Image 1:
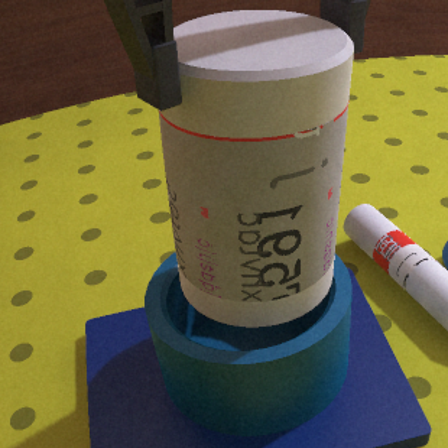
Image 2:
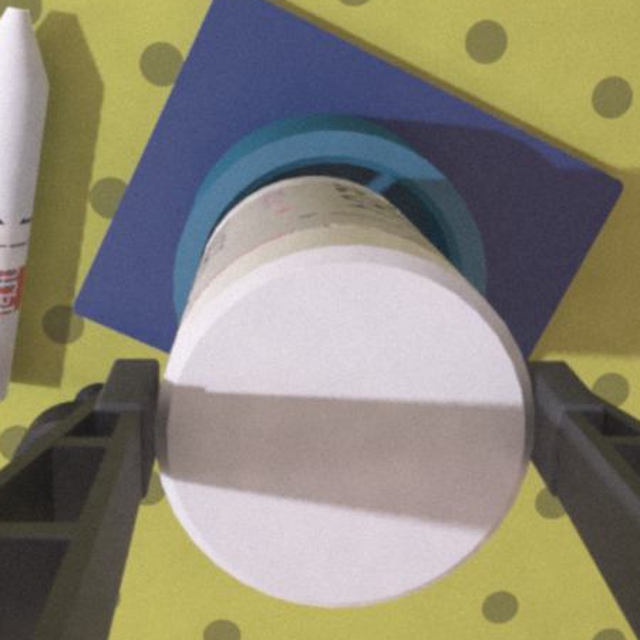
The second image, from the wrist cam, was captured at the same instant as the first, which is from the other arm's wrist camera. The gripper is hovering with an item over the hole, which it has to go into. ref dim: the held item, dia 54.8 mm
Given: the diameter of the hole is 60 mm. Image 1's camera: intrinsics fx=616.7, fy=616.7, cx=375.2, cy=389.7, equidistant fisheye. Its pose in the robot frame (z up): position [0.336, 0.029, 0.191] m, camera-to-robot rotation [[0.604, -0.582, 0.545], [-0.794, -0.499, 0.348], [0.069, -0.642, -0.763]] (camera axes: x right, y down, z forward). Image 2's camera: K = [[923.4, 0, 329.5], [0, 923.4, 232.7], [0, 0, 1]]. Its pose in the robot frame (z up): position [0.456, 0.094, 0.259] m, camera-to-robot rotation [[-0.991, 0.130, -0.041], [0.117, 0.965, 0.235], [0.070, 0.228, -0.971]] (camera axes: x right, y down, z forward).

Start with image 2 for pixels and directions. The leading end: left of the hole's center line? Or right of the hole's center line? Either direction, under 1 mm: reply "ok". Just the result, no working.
left
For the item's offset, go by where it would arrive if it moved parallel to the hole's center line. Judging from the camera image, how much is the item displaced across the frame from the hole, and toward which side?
4 mm toward the left
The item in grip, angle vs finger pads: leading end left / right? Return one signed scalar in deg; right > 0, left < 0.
0
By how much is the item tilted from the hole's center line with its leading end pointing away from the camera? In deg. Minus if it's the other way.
+3
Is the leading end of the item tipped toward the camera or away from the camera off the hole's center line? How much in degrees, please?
3 degrees away
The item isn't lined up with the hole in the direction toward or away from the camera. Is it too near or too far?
Too near
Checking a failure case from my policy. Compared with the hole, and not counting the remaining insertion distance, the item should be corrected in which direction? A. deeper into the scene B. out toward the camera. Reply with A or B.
A
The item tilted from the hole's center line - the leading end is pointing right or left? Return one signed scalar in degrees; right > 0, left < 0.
-1
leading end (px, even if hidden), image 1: [256, 275]
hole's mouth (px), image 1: [247, 286]
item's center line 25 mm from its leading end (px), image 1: [254, 220]
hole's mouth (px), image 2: [331, 287]
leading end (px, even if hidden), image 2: [314, 290]
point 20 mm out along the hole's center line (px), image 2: [338, 313]
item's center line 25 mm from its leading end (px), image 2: [320, 318]
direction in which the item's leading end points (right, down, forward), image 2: [-0.07, -0.17, 0.98]
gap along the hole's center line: 0.003 m
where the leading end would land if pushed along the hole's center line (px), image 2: [313, 287]
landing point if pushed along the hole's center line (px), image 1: [257, 281]
